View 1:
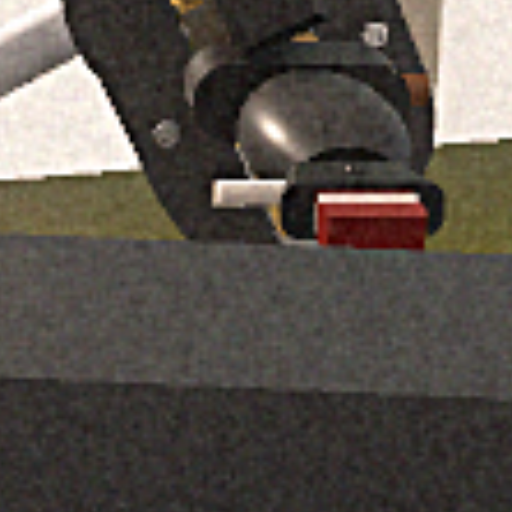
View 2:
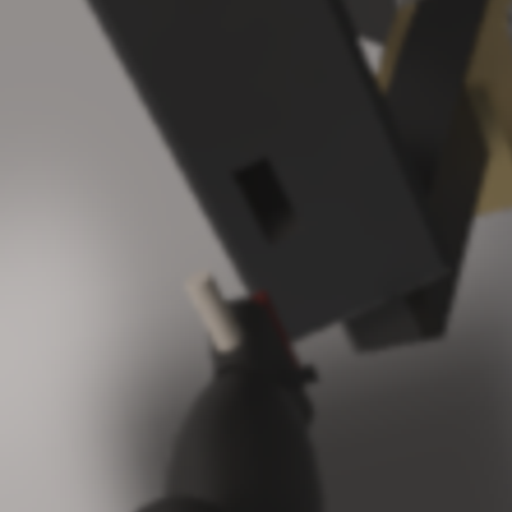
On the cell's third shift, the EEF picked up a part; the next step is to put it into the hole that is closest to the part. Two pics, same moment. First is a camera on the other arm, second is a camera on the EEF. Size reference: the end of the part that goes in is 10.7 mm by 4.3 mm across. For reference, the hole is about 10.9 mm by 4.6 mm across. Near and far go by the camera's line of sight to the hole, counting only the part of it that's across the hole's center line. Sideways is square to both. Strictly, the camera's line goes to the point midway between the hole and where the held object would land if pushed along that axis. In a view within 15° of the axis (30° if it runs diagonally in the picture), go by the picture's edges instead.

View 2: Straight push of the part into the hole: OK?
Not yet. Tilt the part's rear end 10 degrees to the right and 3 degrees away from the viewer, pivoting on its tip. Move the part 3.5 mm to the right and 6.4 mm toward the viewer. Then guide it straight in.
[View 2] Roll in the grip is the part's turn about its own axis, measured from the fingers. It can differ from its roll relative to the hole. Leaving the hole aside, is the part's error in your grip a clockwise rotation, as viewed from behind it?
No
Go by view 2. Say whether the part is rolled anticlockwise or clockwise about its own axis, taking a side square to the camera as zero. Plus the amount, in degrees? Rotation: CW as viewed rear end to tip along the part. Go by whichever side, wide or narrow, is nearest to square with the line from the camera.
29 degrees anticlockwise
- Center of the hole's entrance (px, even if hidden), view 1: (339, 324)
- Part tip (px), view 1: (376, 235)
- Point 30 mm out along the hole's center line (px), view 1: (310, 252)
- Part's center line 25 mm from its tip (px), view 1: (333, 159)
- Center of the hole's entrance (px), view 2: (267, 202)
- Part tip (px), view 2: (266, 332)
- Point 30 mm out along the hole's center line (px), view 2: (301, 338)
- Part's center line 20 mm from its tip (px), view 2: (254, 435)
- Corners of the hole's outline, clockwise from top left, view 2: (231, 173), (266, 155), (303, 229), (269, 246)
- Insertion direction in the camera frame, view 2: [-0.08, -0.66, 0.75]
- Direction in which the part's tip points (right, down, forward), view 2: [0.10, -0.65, 0.76]
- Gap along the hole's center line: 17.6 mm
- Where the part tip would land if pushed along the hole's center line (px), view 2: (250, 255)
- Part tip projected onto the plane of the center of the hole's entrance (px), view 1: (402, 276)
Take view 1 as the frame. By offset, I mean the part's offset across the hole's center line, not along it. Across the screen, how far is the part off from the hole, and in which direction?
7.1 mm to the right
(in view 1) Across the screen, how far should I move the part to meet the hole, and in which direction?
7.1 mm to the left
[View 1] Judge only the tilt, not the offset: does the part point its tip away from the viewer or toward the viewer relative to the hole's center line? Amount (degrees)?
10 degrees away
